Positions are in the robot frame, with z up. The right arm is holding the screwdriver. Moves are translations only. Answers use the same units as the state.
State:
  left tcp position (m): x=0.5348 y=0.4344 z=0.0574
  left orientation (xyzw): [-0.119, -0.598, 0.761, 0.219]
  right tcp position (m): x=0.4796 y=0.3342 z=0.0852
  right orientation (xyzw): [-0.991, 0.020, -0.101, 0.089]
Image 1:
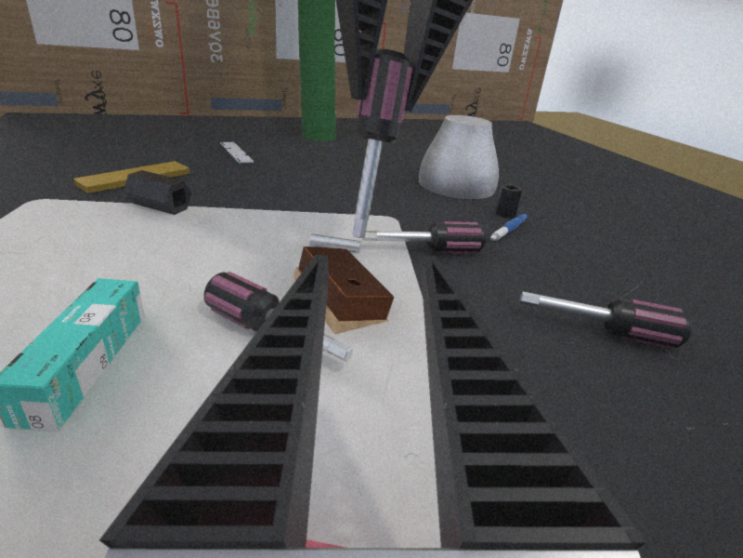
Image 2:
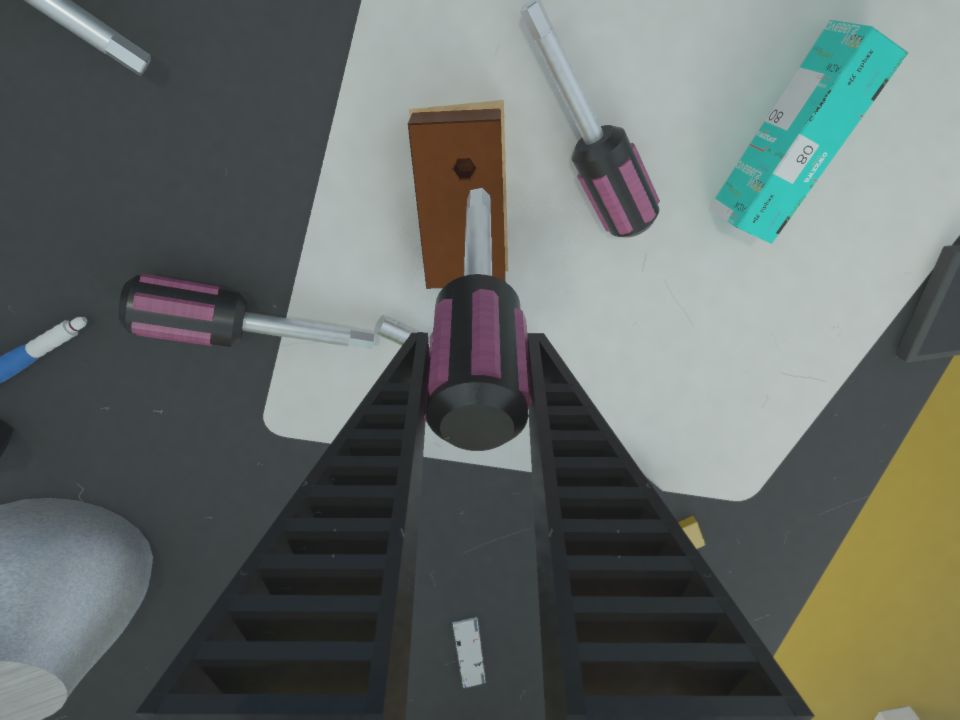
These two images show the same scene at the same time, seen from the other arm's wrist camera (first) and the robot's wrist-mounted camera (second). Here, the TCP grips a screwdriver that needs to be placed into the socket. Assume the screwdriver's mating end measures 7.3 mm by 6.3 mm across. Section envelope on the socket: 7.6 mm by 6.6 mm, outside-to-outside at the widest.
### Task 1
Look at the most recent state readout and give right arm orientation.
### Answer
[-0.991, 0.020, -0.101, 0.089]
